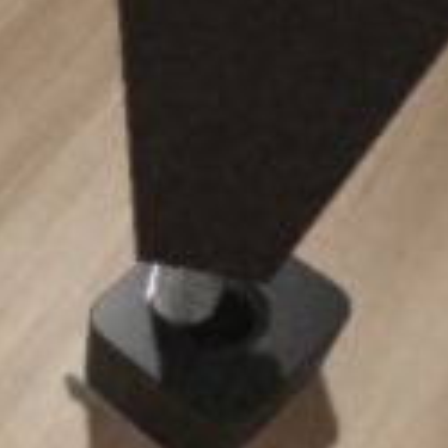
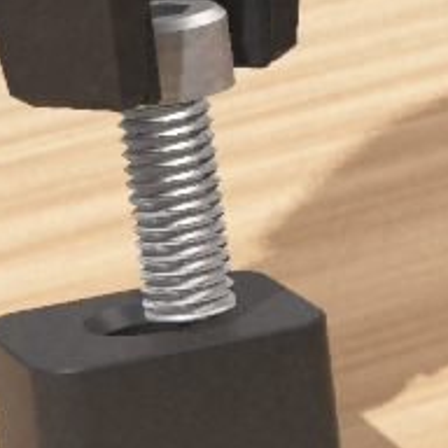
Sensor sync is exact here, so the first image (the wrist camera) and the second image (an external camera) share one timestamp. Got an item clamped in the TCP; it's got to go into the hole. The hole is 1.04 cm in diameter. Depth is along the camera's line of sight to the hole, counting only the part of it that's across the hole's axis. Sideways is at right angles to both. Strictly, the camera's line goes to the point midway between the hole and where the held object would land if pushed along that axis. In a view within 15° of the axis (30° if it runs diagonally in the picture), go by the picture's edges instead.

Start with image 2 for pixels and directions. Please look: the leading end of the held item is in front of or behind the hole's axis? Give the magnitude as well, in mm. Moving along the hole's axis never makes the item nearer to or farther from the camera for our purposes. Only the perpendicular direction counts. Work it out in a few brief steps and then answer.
Image 2: tip at (190, 311), hole at (148, 317)
Image 1: tip at (182, 298), hole at (222, 310)
Let g be the gap along the axis, d the offset away from image 2's camera, and s the offset to the right in image 2
s ≈ 4.5 mm
In image 2 it looks 0.0 mm out along the axis: 0.97 g + 0.24 d = 0.0
In image 1 it looks -6.1 mm across the axis (right is positive): 0.78 d - 0.63 s = -6.1
Solving: g = 1.0 mm, d = -4.2 mm
Answer: in front, 4.2 mm
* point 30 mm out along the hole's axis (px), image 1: (266, 179)
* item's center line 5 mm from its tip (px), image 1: (187, 279)
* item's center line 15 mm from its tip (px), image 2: (172, 172)
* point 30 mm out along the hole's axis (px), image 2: (114, 39)
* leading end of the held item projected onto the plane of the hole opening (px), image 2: (192, 322)
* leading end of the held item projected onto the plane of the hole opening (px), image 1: (181, 302)
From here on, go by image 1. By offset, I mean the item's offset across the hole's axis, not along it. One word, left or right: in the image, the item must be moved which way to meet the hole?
right
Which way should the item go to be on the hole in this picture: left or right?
right
